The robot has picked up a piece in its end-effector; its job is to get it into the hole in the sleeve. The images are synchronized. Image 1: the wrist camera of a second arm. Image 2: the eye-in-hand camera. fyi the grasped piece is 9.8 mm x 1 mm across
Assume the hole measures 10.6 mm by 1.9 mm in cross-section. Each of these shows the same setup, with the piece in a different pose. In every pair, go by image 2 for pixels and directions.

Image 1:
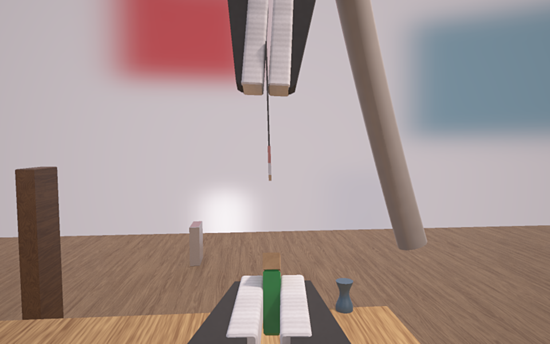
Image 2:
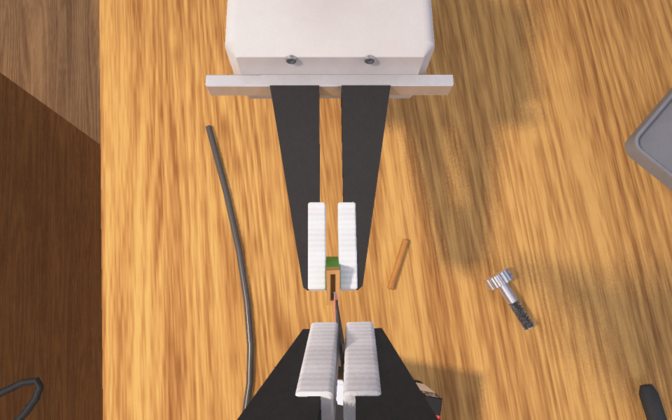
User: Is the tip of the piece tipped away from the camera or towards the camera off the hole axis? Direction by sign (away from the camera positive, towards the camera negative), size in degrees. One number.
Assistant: 3

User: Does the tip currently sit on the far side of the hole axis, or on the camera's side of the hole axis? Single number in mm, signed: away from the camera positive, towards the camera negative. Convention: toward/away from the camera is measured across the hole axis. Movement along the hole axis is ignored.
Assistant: -1.4

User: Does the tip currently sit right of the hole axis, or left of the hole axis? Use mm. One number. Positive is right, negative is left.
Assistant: 0.4

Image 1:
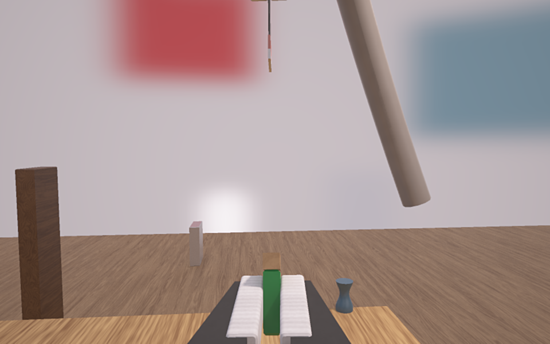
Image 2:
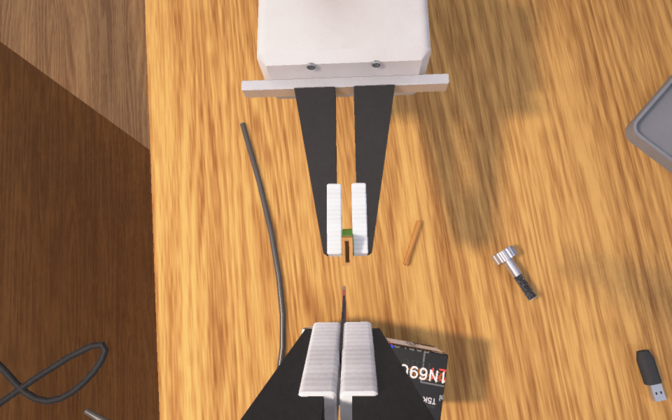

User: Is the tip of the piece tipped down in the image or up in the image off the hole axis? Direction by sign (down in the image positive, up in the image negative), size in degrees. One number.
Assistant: 0

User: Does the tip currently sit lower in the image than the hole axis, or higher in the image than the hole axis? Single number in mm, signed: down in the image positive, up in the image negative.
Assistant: 0.0

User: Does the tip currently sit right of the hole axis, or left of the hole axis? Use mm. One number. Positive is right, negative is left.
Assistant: 0.0

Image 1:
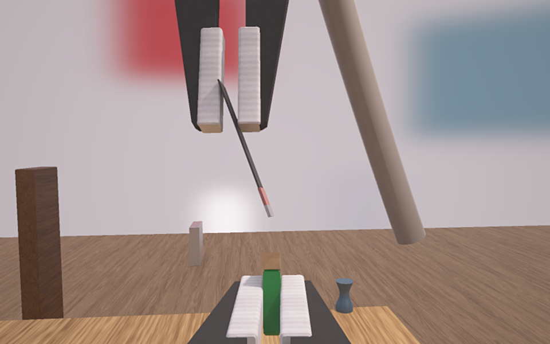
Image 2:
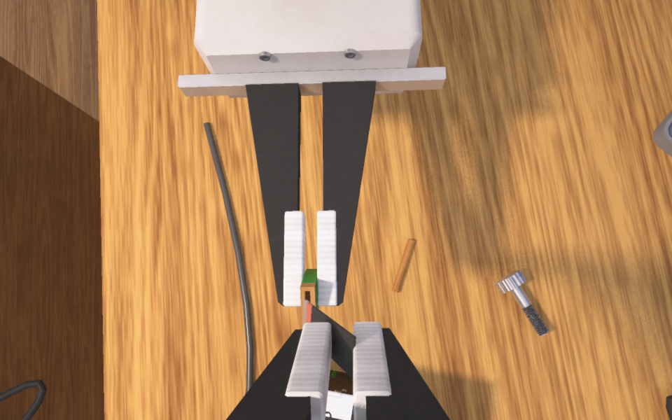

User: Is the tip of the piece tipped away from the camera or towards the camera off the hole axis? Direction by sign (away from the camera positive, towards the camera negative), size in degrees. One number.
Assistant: 14

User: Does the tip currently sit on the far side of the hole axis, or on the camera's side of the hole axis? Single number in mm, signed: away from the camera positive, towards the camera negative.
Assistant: -1.4

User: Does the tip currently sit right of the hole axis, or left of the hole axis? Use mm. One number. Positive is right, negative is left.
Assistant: -0.4

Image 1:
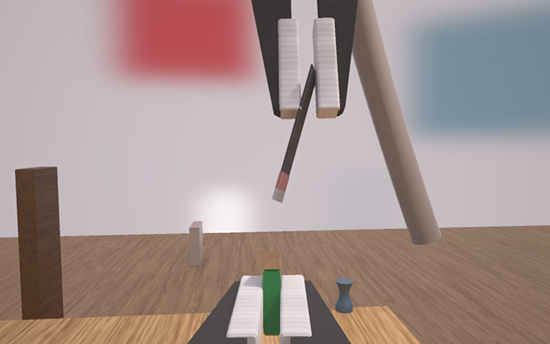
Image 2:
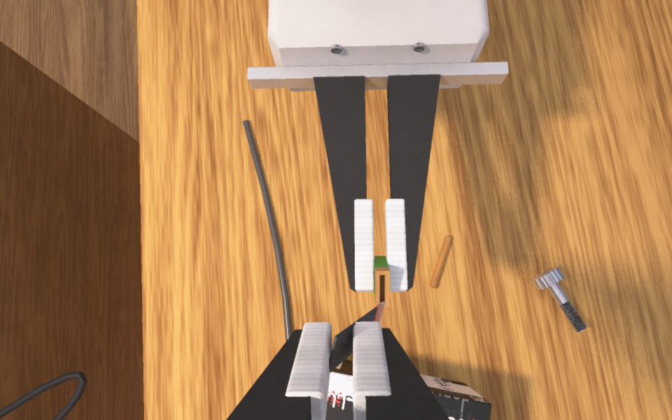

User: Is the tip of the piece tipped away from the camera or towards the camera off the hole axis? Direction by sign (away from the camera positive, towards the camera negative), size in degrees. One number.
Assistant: 12

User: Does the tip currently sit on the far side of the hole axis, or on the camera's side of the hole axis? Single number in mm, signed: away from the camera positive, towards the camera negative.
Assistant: 2.9

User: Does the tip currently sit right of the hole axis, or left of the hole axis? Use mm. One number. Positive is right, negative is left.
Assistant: -2.4
